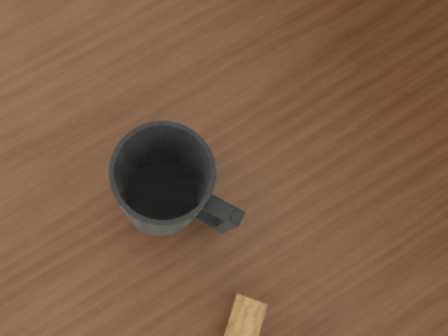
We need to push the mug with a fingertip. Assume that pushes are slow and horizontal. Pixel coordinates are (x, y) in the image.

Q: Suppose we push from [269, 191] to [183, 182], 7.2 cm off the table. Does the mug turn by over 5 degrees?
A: No.
